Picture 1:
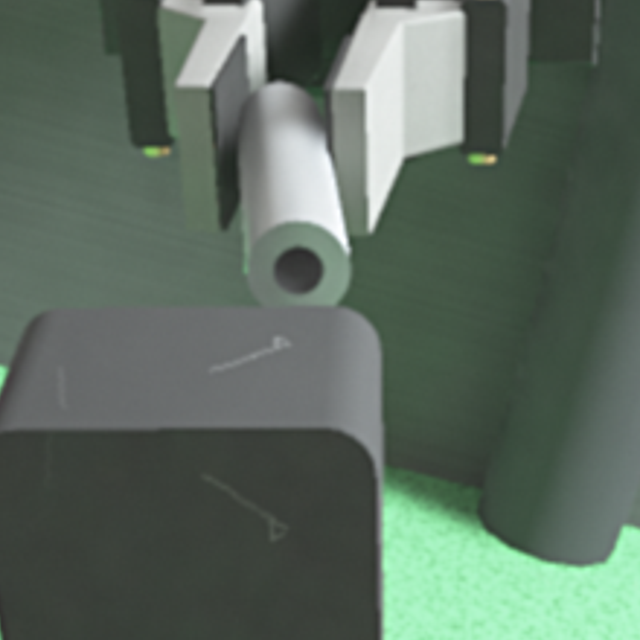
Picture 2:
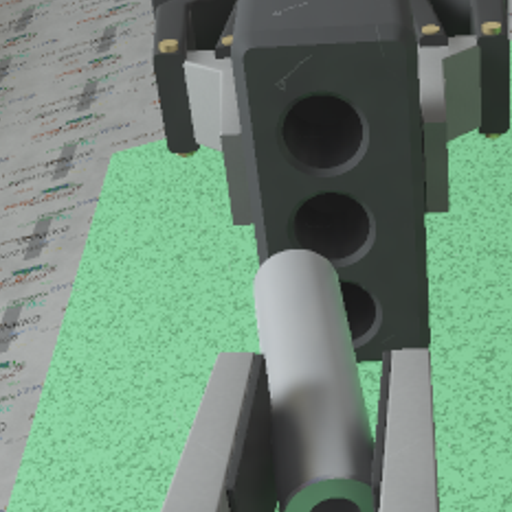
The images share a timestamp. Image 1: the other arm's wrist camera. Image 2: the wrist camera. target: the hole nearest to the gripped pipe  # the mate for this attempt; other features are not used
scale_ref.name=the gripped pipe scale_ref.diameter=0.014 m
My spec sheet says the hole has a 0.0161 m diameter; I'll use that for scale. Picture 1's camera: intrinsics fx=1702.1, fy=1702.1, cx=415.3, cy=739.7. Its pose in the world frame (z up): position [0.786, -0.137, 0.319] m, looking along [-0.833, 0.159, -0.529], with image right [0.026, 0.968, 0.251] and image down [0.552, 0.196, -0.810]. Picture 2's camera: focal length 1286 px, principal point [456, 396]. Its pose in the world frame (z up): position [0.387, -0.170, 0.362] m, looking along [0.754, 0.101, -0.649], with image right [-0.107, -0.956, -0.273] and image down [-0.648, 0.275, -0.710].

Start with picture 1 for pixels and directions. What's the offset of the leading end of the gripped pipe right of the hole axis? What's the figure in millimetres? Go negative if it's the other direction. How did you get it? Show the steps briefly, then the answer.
Tip at [298, 270], hole at [231, 484]
Gap along the axis ≈ 57.9 mm
Pushed straight in, it lands at [272, 483]
Its miss has a component of 40.6 px right
Scale that way ≈ 9.35 px/mm
Offset = 40.6 / 9.35 = 4.3 mm
=> +4.3
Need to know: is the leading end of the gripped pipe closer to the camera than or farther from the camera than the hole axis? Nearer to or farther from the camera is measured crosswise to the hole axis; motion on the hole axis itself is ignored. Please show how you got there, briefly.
Picture 1: tip at [298, 270], hole at [231, 484]
Picture 2: tip at [296, 286], hole at [322, 135]
Let g be the gap along the axis, d the offset away from picture 1's camera, and s the offset to the right in picture 1
s ≈ 4.3 mm
In picture 1 it looks 29.6 mm out along the axis: 0.5 g - 0.87 d + 0.02 s = 29.6
In picture 2 it looks 24.5 mm out along the axis: 0.42 g + 0.88 d + 0.24 s = 24.5
Solving: g = 57.6 mm, d = -0.8 mm
=> closer
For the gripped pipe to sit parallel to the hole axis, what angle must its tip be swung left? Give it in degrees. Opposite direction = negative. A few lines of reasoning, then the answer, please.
Tip at [298, 270]
50 mm back along its center line: [282, 144]
If it were straight, that would be at [313, 145]
The difference has a component of 31.5 px left
At about 6.39 px/mm, that's 31.5 / 6.39 = 4.9 mm
Its tail end leans asin(4.9 / 50) = 6° that way, so its tip points right
=> +6
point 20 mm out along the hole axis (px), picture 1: [245, 399]
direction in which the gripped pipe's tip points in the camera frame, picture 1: [0.11, 0.61, -0.78]
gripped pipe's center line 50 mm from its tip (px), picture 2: [328, 477]
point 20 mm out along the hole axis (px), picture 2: [323, 180]
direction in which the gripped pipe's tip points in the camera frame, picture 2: [-0.18, -0.58, 0.80]
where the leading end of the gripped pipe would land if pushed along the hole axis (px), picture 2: [300, 136]
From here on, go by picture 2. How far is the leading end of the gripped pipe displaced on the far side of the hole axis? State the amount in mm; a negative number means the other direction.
+0.4
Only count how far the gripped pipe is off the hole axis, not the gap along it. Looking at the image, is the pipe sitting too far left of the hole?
Yes
